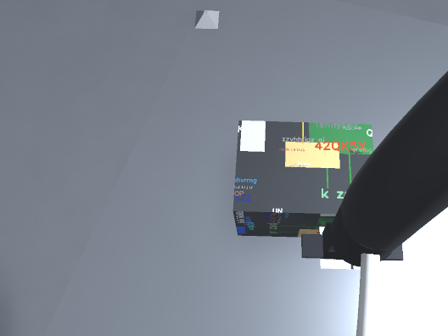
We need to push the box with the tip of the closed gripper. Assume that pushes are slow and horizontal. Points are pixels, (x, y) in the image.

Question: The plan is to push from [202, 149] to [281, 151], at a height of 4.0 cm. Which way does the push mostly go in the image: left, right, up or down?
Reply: right

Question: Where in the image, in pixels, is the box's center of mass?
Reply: [302, 181]

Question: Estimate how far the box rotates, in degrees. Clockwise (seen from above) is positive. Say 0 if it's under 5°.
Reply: 19
